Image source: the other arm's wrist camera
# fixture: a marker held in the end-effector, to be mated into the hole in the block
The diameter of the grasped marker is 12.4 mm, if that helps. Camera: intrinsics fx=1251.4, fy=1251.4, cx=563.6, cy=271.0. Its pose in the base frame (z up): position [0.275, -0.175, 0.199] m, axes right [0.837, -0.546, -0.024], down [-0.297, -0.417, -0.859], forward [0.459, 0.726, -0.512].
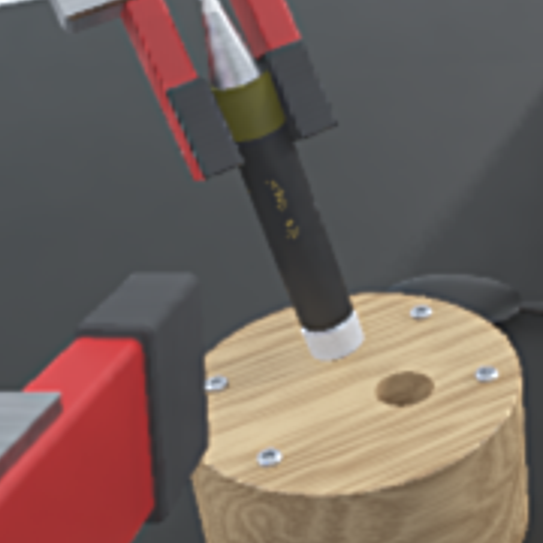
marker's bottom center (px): (338, 347)
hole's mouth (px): (404, 388)
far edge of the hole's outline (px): (401, 371)
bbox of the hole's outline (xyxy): [374, 371, 433, 406]
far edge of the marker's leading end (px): (337, 335)
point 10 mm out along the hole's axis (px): (400, 350)
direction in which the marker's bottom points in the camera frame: [0.21, 0.84, 0.51]
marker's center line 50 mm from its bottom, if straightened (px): (310, 145)
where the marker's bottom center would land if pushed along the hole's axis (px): (339, 351)
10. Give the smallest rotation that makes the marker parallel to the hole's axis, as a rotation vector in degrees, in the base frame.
[6, 9, 0]
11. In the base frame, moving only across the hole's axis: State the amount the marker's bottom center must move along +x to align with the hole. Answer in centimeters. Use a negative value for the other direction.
0.57
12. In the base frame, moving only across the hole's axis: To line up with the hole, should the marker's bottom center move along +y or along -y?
-y
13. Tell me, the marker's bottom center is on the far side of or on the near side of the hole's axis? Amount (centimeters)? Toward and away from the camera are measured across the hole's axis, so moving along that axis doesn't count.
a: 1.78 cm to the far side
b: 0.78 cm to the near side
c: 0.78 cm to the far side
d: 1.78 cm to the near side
a
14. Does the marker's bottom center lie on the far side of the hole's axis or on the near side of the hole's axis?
far side
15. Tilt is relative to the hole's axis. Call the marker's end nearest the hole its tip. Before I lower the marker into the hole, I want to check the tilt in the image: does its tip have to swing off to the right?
No
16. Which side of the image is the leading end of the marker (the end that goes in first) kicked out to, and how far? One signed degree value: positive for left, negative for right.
-11°
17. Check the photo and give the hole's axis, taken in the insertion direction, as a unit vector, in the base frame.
[0.00, 0.00, -1.00]
